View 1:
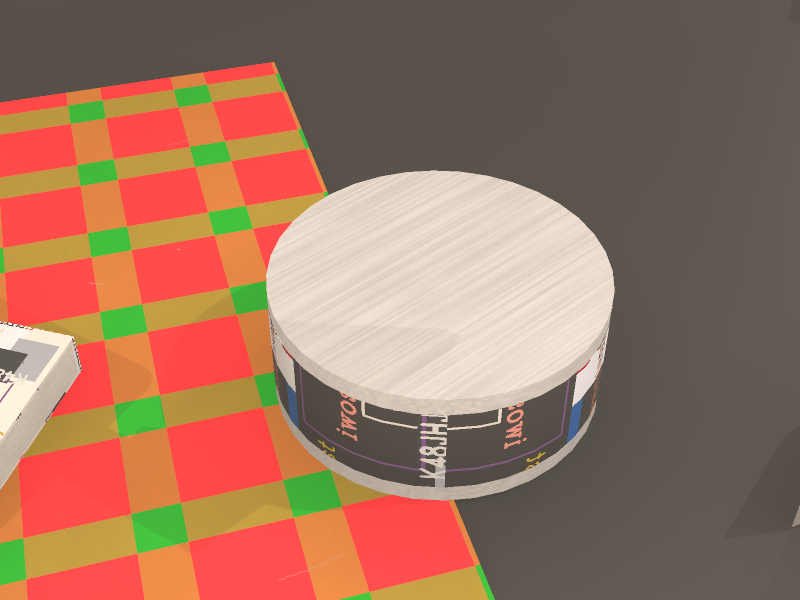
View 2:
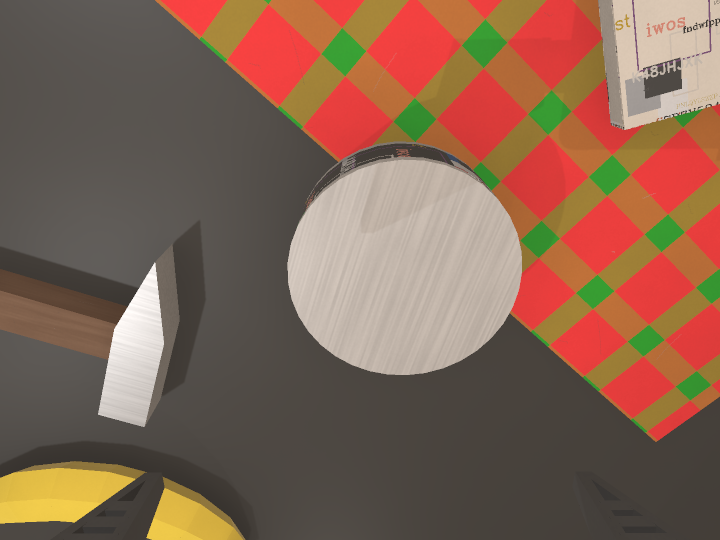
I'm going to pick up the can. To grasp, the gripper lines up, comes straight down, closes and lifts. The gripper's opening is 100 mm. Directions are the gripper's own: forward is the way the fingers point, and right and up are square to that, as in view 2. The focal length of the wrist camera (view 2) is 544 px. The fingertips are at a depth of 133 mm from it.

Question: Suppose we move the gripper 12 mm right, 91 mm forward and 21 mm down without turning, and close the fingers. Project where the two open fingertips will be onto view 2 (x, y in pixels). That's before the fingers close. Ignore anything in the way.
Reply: [274, 355] and [517, 354]

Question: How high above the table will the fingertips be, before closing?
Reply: 23 mm

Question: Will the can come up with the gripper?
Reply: No

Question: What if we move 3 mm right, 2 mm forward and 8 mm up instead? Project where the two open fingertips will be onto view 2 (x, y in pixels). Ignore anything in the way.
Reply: [174, 450] and [589, 449]
